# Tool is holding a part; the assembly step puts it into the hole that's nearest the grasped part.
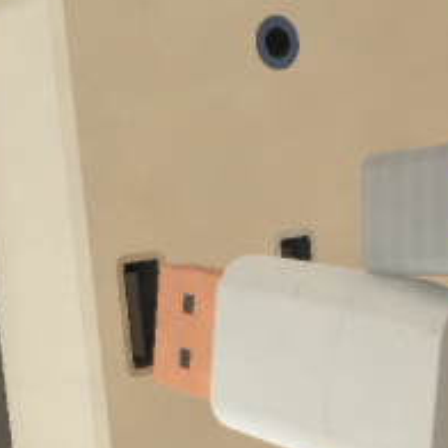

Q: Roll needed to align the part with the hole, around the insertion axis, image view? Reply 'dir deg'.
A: ccw 8
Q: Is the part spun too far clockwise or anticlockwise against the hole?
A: clockwise
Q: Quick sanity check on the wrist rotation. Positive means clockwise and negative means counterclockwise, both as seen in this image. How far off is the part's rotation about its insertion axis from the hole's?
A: 8°
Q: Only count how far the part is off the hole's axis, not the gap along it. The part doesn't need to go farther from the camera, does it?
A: Yes, it does.
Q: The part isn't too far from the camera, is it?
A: No, it isn't.
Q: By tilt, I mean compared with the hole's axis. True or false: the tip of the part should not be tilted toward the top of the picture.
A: True
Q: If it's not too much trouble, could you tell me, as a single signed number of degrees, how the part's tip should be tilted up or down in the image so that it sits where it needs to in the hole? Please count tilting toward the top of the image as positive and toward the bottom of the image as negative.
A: -4°
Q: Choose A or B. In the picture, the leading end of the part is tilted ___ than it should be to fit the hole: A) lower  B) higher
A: B
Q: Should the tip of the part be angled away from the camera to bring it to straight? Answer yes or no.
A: yes
